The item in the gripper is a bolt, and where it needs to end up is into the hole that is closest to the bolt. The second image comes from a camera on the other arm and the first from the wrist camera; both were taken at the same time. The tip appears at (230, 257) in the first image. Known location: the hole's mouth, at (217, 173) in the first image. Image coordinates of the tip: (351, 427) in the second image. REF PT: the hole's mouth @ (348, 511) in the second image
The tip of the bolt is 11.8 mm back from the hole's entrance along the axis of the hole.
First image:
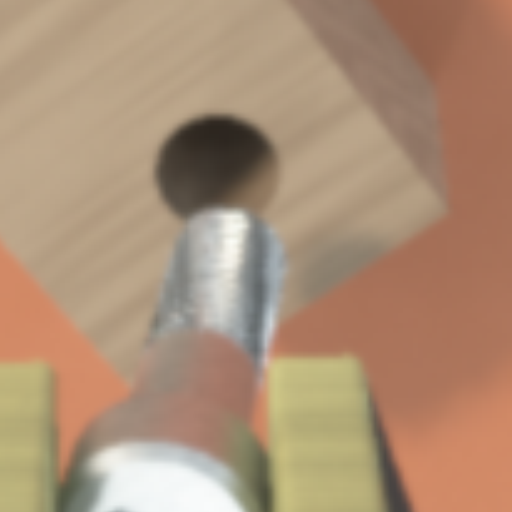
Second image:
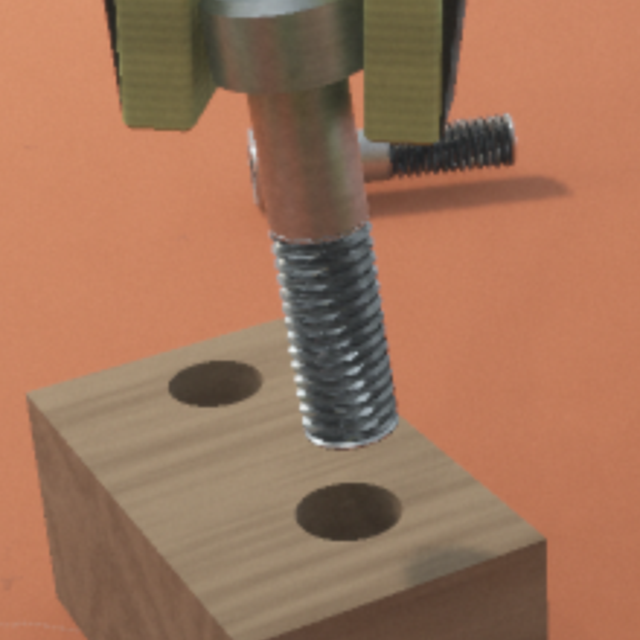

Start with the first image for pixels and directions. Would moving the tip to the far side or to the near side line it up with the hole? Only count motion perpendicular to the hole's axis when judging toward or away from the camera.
Near side
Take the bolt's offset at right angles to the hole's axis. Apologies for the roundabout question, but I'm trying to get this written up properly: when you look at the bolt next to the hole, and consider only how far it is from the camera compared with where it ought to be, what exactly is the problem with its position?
It's too far from the camera
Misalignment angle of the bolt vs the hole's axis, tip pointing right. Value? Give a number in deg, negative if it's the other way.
5
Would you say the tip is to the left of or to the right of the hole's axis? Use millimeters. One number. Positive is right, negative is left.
1.6
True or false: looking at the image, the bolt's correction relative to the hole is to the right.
False
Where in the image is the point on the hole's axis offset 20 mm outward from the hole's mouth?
(210, 272)
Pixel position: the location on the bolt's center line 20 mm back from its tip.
(202, 365)
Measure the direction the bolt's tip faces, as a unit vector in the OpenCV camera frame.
[0.13, -0.53, 0.84]
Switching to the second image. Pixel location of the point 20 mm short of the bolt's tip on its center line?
(323, 248)
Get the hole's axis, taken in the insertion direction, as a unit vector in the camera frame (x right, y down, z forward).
[0.07, 0.88, 0.47]
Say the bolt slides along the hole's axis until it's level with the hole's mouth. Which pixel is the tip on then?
(358, 525)
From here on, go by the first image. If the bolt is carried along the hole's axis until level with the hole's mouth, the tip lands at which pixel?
(233, 199)
